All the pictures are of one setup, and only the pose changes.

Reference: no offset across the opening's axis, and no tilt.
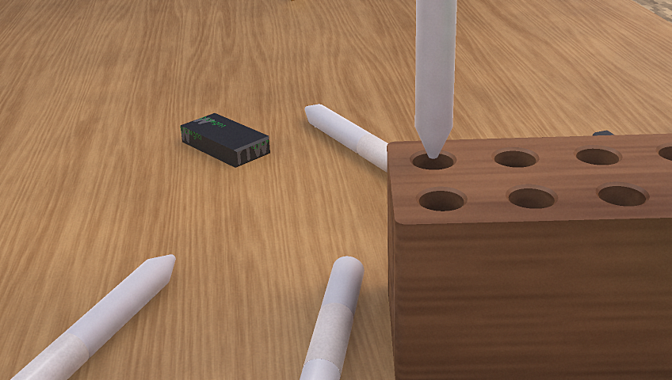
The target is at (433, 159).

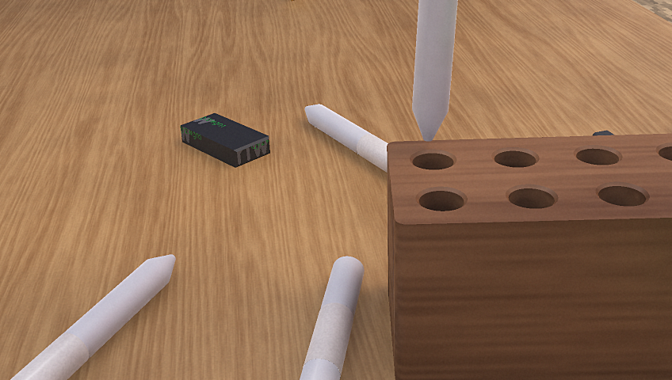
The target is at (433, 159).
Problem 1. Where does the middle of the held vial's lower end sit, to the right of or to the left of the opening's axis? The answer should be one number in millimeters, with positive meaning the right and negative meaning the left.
-2
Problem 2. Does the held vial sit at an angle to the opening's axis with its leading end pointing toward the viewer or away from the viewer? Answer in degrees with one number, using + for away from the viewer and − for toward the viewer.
-3
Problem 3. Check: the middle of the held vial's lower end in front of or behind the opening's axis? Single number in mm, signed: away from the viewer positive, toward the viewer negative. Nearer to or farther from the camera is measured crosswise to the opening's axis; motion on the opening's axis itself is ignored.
8
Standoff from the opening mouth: 2 mm

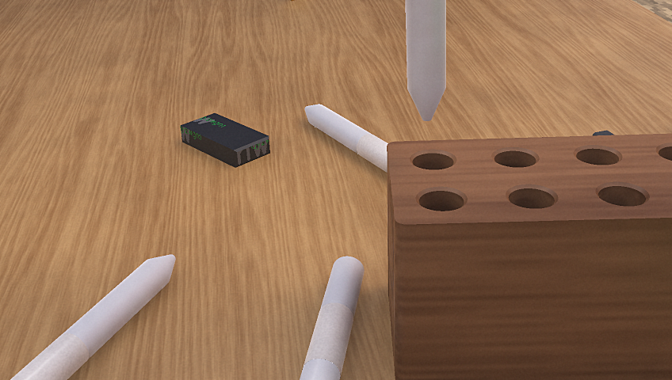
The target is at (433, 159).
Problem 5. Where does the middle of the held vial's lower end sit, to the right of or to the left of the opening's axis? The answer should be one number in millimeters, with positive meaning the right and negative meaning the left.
-2
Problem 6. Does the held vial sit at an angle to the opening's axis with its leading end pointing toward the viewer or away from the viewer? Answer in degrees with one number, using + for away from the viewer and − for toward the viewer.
1
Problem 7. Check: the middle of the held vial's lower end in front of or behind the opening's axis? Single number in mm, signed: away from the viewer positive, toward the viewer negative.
1
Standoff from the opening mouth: 12 mm

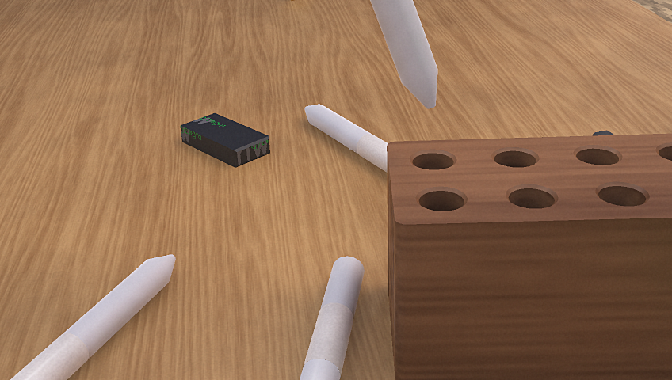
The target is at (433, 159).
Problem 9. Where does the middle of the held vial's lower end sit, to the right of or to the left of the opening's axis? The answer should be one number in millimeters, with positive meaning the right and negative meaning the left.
-1
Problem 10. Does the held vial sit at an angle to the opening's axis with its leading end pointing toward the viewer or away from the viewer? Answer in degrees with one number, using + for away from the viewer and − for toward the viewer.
-3
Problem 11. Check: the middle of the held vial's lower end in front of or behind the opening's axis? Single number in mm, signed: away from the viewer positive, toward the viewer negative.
2
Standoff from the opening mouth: 15 mm

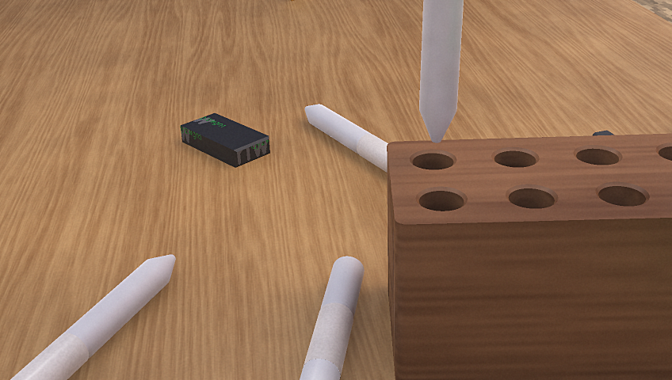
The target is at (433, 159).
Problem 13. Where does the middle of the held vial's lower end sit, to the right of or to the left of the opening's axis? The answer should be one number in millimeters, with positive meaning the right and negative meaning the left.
1
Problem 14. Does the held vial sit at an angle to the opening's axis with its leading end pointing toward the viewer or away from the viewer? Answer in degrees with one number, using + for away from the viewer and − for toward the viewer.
-3
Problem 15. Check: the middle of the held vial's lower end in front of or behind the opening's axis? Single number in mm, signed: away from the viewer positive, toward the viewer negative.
1
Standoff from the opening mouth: 5 mm

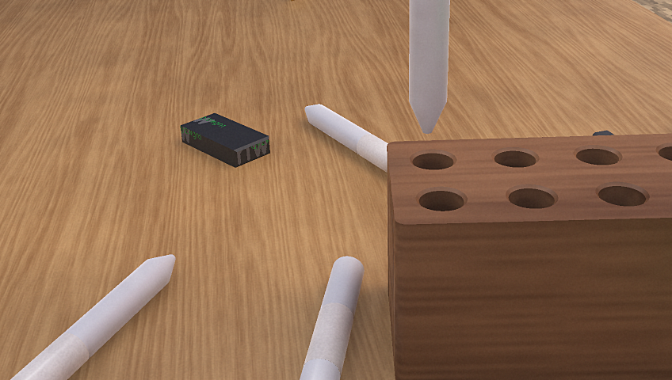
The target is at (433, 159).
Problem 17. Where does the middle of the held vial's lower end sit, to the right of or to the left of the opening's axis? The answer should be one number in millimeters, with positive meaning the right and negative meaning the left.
-2
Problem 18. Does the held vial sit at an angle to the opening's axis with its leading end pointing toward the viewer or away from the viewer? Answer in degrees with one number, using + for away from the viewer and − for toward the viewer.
0
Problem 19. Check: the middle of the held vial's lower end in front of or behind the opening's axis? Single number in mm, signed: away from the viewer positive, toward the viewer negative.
1
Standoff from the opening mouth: 8 mm

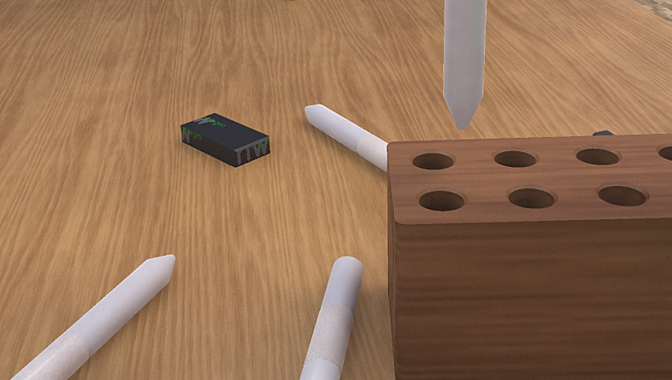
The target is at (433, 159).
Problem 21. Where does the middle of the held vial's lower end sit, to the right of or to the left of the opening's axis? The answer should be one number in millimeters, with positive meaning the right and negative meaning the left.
8
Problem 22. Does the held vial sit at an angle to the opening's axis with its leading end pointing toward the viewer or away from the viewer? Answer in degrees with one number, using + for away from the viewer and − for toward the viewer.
1
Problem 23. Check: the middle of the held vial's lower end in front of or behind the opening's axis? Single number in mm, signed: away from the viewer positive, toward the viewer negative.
-5
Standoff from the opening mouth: 12 mm

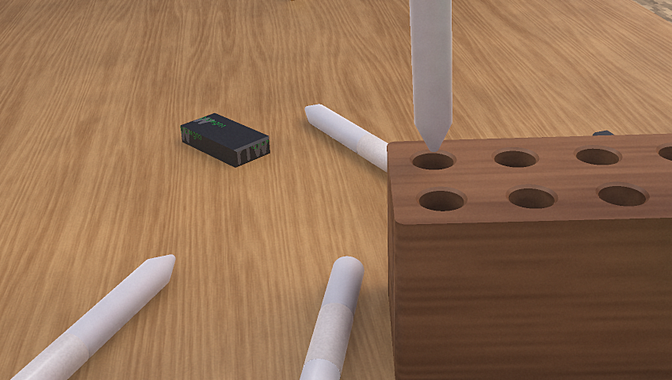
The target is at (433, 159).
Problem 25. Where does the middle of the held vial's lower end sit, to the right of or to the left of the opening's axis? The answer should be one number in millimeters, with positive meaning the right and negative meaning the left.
0
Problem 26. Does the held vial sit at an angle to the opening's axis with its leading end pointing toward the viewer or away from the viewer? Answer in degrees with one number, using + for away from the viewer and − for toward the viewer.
10
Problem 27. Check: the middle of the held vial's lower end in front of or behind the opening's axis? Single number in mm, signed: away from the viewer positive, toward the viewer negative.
0
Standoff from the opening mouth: 3 mm
